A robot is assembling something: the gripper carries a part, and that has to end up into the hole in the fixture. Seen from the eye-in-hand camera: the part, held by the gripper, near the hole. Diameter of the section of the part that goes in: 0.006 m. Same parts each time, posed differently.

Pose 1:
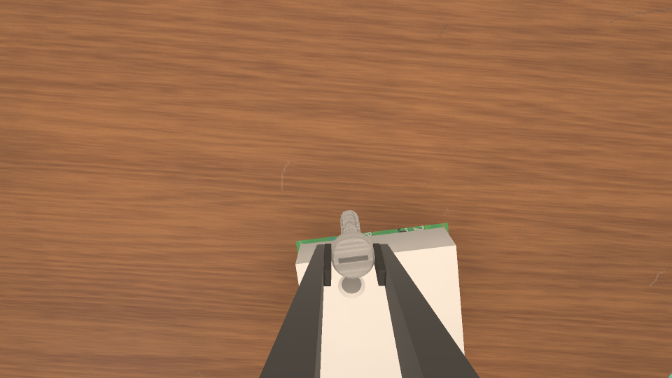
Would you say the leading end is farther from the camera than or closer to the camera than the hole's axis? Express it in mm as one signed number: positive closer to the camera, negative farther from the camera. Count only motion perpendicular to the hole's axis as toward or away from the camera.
29.3
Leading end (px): (349, 218)
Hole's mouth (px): (351, 285)
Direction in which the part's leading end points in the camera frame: [0.00, -0.25, 0.97]

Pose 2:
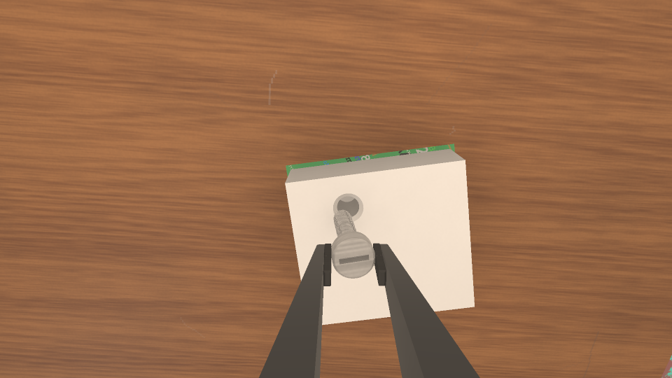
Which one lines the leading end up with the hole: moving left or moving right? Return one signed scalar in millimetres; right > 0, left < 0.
2.1
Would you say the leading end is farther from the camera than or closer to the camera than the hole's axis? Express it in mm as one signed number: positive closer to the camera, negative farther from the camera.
-3.2
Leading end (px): (342, 218)
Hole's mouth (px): (348, 208)
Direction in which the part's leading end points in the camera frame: [-0.08, -0.26, 0.96]

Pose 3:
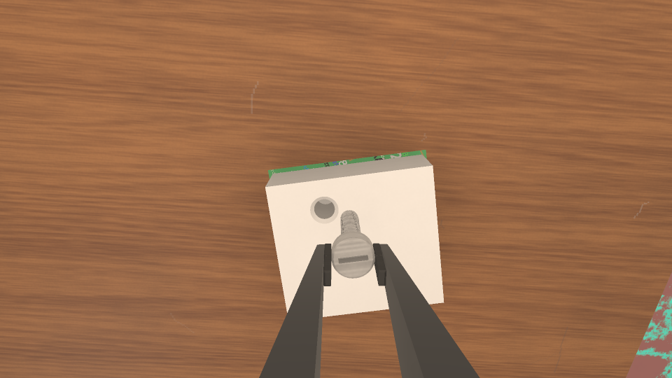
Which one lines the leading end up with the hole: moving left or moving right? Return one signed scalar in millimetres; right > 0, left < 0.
-8.4
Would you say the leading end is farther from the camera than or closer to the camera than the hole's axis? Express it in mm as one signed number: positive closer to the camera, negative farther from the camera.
0.5
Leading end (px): (349, 218)
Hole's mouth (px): (324, 210)
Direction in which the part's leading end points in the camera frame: [0.00, -0.25, 0.97]
